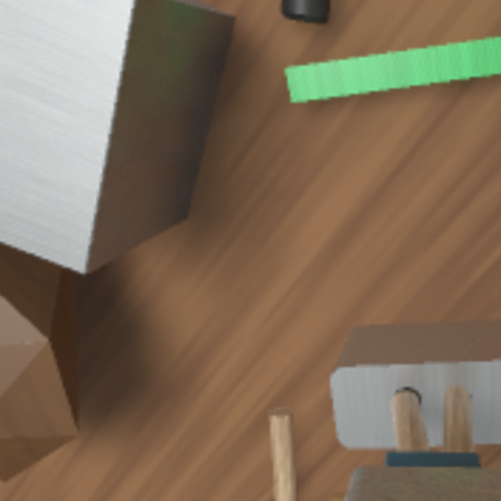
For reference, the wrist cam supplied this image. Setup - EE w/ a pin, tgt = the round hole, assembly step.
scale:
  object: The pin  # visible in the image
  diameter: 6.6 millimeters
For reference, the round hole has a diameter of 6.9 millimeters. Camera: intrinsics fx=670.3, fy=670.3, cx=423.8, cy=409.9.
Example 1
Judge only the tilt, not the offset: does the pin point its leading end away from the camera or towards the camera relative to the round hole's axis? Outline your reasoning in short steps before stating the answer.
Leading end at [405, 403]
20 mm back along its center line: [411, 437]
If it were straight, that would be at [399, 444]
The difference has a component of 8.6 px towards the camera
At about 4.11 px/mm, that's 8.6 / 4.11 = 2.1 mm
Its tail end leans asin(2.1 / 20) = 6° that way, so its leading end points away from the camera
Answer: away
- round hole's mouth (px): [407, 400]
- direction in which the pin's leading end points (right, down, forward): [-0.09, -0.36, 0.93]
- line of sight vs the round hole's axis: 26 degrees
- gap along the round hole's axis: 3.0 mm
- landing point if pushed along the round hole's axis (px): [405, 398]
